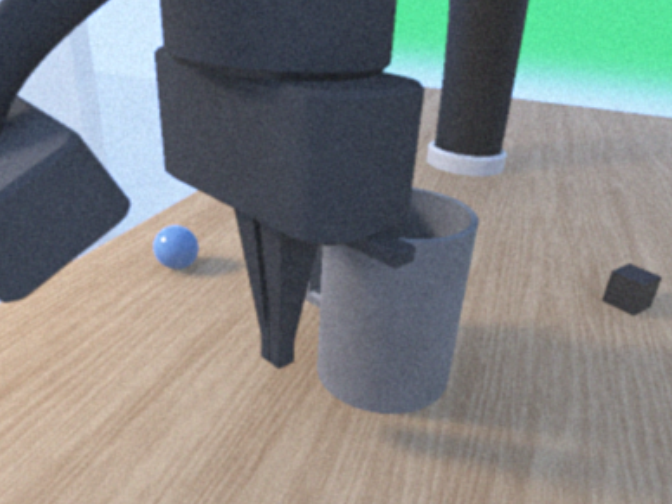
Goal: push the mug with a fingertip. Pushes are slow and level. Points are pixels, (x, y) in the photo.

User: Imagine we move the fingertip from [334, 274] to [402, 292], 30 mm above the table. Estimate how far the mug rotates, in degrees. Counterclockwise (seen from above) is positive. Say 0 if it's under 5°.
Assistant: -25
